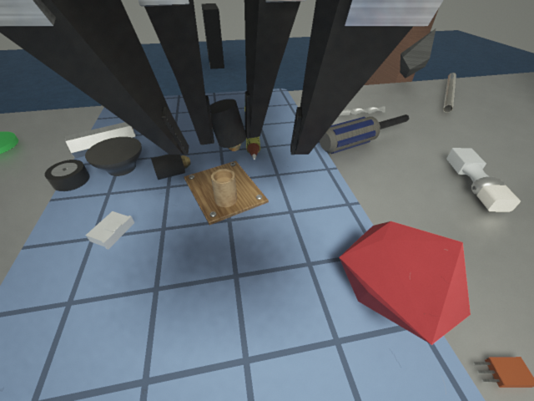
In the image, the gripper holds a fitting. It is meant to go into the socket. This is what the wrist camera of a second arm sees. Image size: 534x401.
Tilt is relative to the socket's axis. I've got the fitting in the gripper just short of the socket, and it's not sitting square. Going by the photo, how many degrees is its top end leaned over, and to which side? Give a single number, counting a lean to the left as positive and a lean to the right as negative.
12°

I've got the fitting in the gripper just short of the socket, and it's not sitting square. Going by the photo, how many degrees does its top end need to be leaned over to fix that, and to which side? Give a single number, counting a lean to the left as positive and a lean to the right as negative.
-12°

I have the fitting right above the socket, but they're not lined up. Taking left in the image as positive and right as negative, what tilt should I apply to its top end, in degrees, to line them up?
-12°

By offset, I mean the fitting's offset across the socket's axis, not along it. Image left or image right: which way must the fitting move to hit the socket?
Image left

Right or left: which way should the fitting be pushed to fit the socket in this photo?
It should be pushed to the left.

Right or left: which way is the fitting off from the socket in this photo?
It's off to the right.
